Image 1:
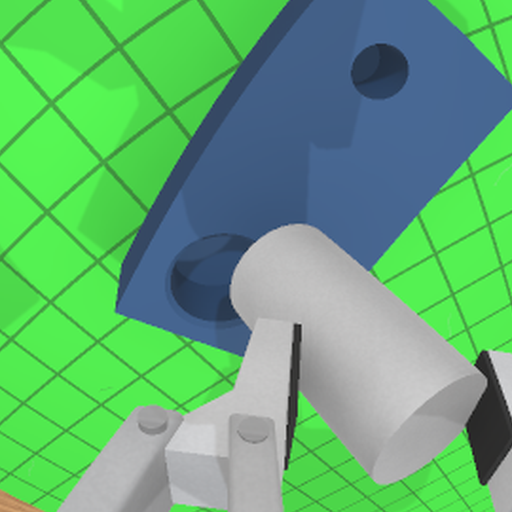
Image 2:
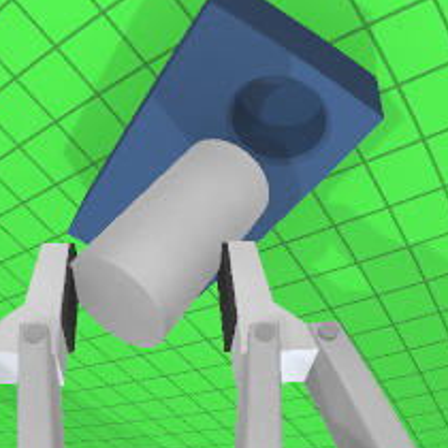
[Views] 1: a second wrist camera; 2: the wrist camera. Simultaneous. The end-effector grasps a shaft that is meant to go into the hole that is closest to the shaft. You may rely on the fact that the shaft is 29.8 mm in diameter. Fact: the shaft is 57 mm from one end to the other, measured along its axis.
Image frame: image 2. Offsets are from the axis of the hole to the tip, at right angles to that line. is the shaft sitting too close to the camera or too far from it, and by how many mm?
too far from the camera, 13.9 mm
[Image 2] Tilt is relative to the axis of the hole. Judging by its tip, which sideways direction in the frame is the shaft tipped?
Right
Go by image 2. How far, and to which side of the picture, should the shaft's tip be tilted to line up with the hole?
20.0° to the left
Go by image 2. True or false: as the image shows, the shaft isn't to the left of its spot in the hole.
False
